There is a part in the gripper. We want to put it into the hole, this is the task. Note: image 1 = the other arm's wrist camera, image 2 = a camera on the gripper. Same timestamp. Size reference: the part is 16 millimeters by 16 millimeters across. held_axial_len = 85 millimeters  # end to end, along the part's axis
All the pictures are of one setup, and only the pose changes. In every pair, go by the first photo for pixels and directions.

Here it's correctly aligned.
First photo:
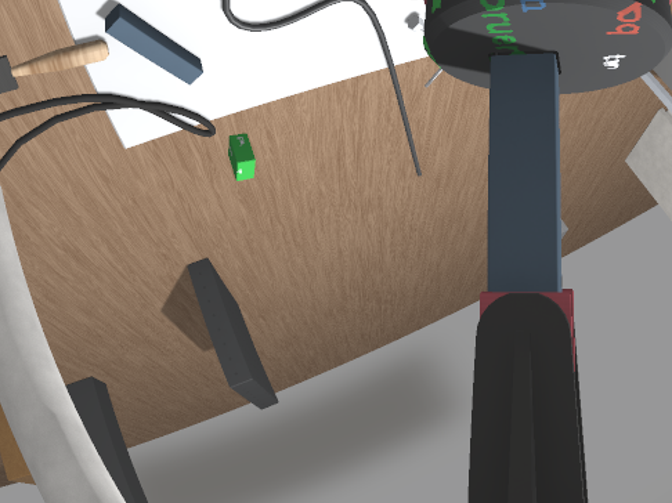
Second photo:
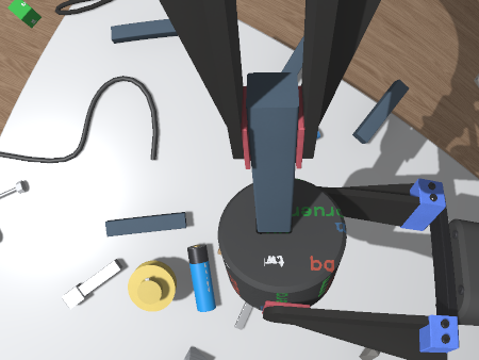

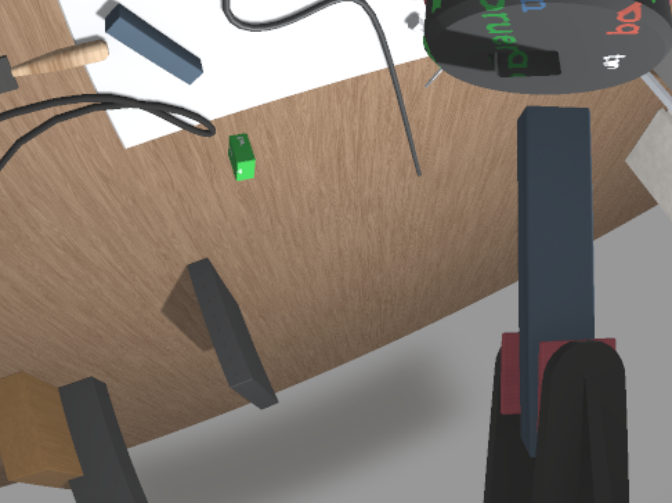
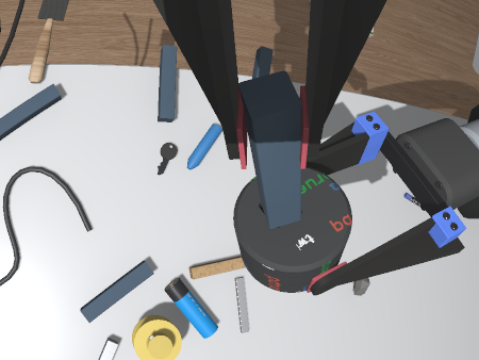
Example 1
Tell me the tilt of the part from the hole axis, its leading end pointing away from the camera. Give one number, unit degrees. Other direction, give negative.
-3

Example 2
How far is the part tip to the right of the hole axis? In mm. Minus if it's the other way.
6.7

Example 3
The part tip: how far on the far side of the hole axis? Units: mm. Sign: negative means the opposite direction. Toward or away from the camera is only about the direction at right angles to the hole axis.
3.3

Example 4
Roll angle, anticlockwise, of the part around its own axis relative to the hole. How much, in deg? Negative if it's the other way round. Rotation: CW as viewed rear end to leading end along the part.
-16

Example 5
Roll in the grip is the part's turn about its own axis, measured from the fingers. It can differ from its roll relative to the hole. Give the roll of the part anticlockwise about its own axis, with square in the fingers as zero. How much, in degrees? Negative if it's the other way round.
17

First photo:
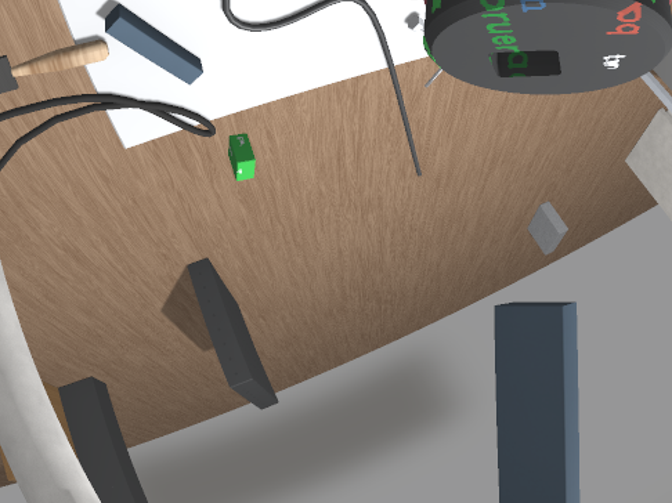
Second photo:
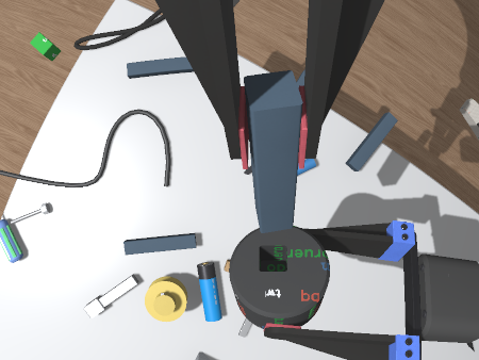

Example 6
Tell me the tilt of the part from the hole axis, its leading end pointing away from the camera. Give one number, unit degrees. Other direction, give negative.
0

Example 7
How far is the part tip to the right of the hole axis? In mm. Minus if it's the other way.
2.4

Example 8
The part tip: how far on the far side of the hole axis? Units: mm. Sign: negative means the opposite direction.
-1.1

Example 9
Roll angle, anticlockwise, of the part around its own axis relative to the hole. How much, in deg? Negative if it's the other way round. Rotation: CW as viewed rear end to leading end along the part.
10

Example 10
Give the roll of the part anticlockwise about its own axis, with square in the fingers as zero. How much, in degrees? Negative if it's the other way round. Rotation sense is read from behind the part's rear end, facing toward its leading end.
10

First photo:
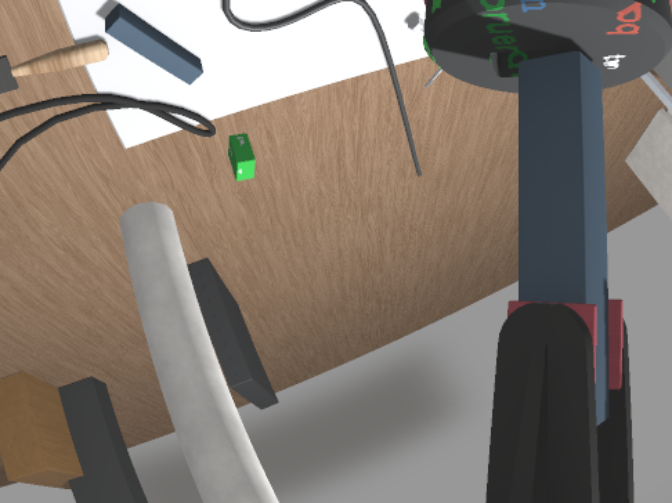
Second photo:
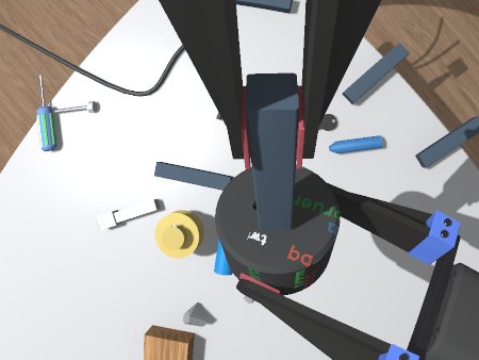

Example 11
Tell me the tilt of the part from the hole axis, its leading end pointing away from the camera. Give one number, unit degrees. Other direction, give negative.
0

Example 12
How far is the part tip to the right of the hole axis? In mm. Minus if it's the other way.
8.8

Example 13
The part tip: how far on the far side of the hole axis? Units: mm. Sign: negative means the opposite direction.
-4.7

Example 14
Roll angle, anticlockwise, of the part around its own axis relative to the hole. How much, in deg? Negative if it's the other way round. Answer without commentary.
21

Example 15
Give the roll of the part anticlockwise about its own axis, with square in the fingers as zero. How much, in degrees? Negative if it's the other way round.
0

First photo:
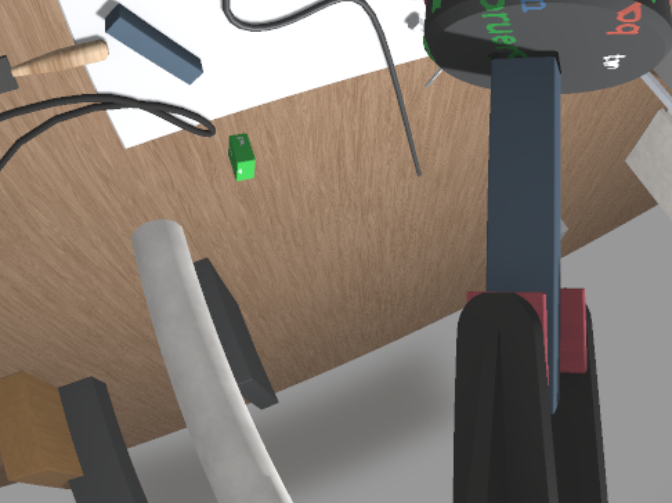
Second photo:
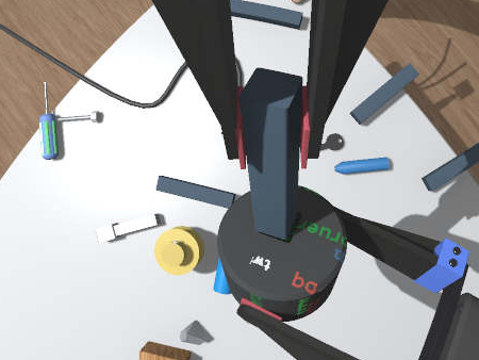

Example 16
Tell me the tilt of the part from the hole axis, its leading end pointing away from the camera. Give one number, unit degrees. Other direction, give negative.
-2

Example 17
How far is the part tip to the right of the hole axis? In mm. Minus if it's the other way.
0.4

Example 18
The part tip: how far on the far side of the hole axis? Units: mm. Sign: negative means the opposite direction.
1.6

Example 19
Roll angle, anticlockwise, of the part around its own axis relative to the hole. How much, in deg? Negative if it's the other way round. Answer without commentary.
2

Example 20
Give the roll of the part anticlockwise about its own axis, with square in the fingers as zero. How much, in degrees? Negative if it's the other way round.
-20
